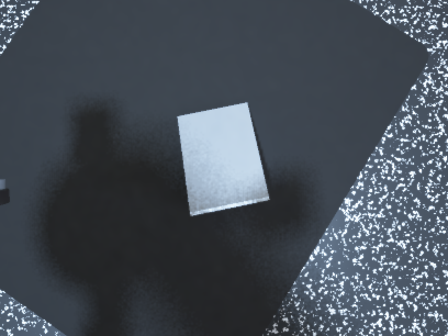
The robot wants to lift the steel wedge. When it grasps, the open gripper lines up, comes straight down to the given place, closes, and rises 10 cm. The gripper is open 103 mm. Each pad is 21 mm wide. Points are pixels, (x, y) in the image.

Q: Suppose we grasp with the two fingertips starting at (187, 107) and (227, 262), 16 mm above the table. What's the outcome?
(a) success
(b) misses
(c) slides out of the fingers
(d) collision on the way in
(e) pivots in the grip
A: c
